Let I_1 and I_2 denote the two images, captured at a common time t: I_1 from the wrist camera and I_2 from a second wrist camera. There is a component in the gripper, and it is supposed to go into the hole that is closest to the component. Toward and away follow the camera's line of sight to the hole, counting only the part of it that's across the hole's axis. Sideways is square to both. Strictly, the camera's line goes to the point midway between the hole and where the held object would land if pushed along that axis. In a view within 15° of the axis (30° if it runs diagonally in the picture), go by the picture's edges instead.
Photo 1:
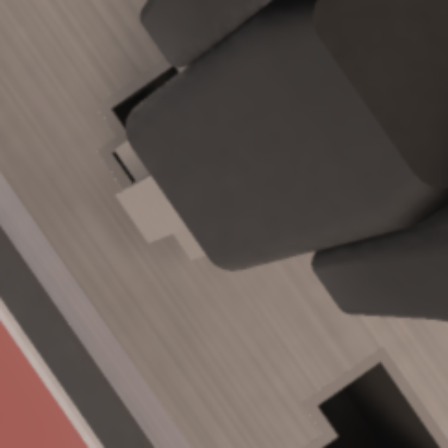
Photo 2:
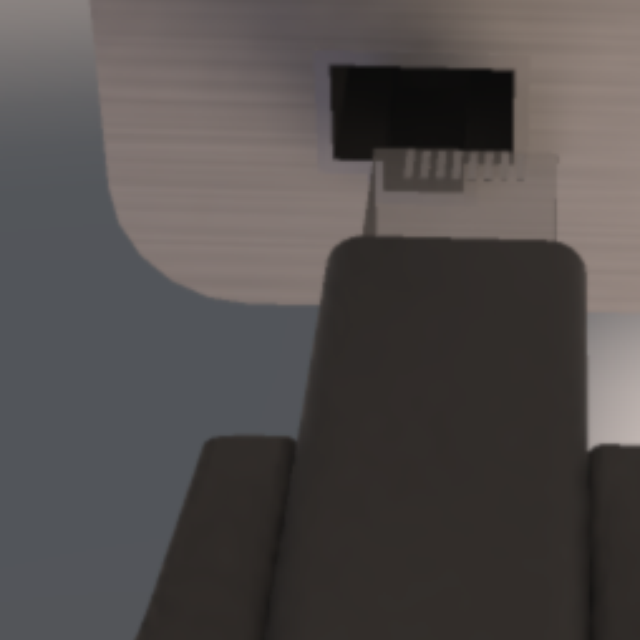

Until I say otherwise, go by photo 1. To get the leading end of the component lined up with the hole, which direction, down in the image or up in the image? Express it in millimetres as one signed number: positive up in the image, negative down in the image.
3
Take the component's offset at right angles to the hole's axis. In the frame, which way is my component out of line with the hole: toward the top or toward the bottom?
bottom
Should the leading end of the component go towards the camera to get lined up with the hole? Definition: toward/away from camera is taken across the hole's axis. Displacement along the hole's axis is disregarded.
no
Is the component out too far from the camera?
No
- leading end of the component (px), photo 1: (183, 183)
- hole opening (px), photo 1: (180, 141)
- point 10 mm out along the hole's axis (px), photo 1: (209, 124)
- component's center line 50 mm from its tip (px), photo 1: (395, 76)
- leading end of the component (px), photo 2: (466, 194)
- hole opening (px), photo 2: (422, 115)
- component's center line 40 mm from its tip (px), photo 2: (436, 584)
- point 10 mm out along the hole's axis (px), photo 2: (414, 190)
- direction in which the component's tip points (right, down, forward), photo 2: [0.00, -0.60, 0.80]
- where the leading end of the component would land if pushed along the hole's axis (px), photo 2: (468, 159)
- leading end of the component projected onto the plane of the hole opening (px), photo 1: (170, 189)
